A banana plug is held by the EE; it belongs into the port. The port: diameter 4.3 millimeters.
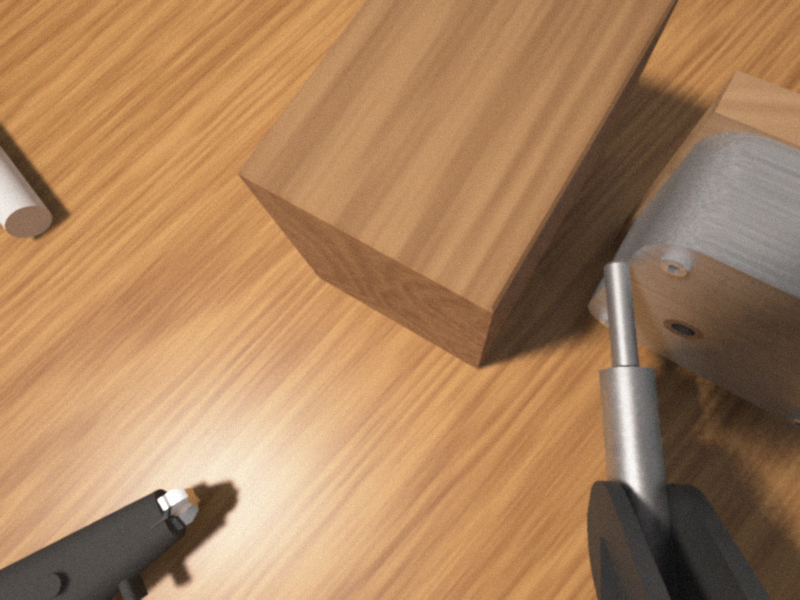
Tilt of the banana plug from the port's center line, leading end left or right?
left
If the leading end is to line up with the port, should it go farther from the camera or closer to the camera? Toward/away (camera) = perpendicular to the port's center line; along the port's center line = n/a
farther
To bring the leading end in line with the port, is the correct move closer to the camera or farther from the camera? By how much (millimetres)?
farther, 16.9 mm
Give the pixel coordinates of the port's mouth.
(682, 329)
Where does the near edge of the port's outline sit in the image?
(685, 325)
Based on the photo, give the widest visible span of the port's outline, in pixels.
26 px
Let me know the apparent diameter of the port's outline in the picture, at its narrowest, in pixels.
9 px
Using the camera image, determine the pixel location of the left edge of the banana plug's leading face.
(607, 264)
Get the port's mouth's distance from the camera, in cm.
10.9 cm
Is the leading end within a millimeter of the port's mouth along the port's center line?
yes
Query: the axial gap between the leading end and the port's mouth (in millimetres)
0.9 mm
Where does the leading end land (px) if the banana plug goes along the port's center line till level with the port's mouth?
(618, 259)
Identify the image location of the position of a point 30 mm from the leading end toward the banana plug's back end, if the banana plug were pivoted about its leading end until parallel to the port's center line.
(530, 419)
